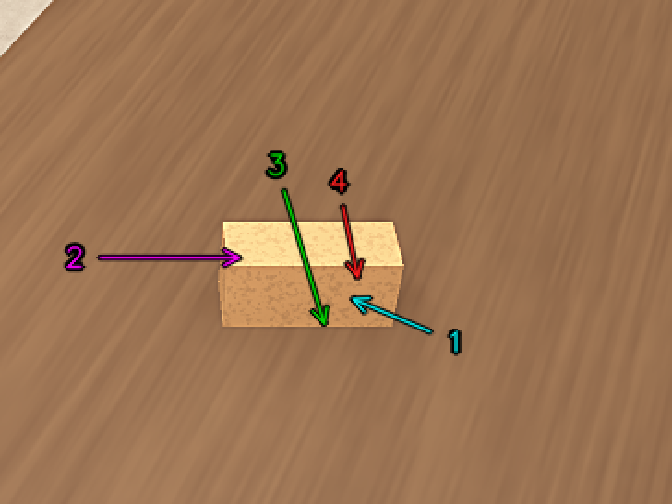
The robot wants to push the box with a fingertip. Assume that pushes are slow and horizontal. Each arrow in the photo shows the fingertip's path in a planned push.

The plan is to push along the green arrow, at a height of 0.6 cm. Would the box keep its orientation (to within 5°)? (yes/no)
no
